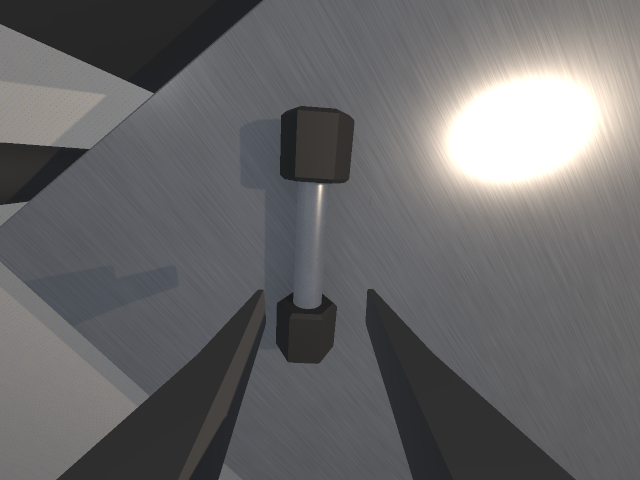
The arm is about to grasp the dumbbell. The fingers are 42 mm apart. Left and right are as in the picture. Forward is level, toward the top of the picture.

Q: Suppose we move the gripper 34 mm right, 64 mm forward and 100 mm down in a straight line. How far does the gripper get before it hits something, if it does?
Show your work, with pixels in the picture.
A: Path of the gripper's tip: [315, 305] to [362, 153]
Height above the table: 124 mm to 24 mm
After 98 mm, a finger hits the dumbbell at [324, 178].
Answer: About 98 mm
